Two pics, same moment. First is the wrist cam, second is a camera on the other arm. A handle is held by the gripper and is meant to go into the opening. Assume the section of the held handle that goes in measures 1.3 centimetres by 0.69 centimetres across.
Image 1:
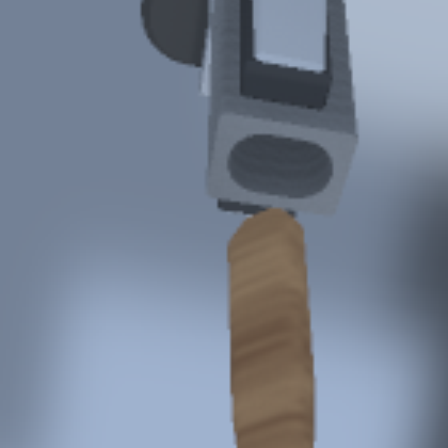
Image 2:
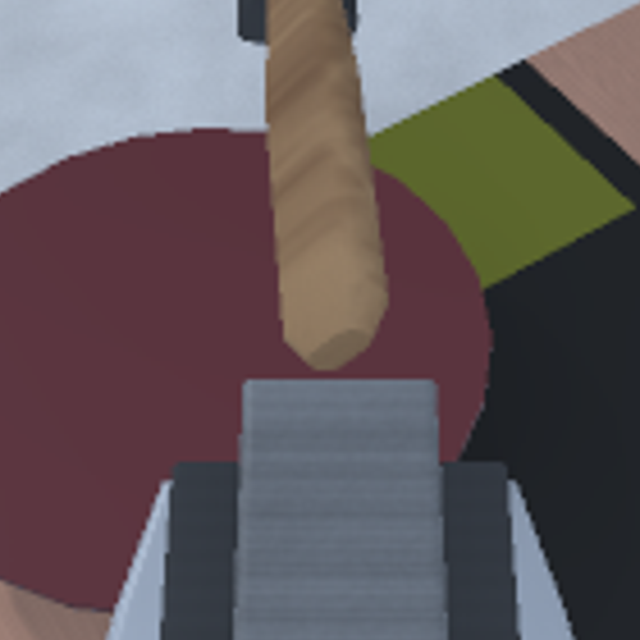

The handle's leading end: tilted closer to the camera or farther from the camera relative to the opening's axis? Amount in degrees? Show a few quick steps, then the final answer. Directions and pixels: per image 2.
Leading end at (338, 350)
30 mm back along its center line: (315, 131)
If it were straight, that would be at (337, 138)
The difference has a component of 8.1 px closer to the camera
At about 6.57 px/mm, that's 8.1 / 6.57 = 1.2 mm
Its back end leans asin(1.2 / 30) = 2° that way, so its leading end points farther from the camera
Final answer: 2° farther

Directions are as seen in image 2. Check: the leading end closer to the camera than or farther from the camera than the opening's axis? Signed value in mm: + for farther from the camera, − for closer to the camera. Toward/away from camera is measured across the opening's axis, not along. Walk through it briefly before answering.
Image 2: leading end at (338, 350), opening at (339, 451)
Image 1: leading end at (264, 221), opening at (280, 167)
Let g be the gap along the axis, d the offset away from image 2's camera, and s the offset to the right in image 2
s ≈ 0.0 mm
In image 2 it looks 10.2 mm out along the axis: 0.83 g - 0.55 d = 10.2
In image 1 it looks -2.8 mm across the axis (right is positive): -0.97 d + 0.23 s = -2.8
Solving: g = 14.2 mm, d = 2.9 mm
Final answer: +2.9

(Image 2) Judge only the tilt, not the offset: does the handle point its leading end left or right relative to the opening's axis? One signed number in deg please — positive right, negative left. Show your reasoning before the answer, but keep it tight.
Leading end at (338, 350)
30 mm back along its center line: (315, 131)
If it were straight, that would be at (337, 138)
The difference has a component of 21.8 px left
At about 8.88 px/mm, that's 21.8 / 8.88 = 2.5 mm
Its back end leans asin(2.5 / 30) = 5° that way, so its leading end points right
Final answer: +5

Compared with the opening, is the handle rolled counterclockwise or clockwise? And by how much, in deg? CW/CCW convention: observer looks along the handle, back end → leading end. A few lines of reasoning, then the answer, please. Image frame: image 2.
Across its leading end, its midline runs from (323, 344) to (353, 357)
Matched to the opening, that would run from (318, 352) to (358, 349)
So it's rolled about 40° counterclockwise
Final answer: 40° counterclockwise
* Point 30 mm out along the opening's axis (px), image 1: (284, 293)
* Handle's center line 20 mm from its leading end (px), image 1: (269, 319)
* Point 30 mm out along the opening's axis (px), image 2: (338, 215)
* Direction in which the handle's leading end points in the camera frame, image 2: [0.08, 0.87, -0.48]
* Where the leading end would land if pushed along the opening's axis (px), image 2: (339, 467)
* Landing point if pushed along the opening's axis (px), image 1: (263, 164)
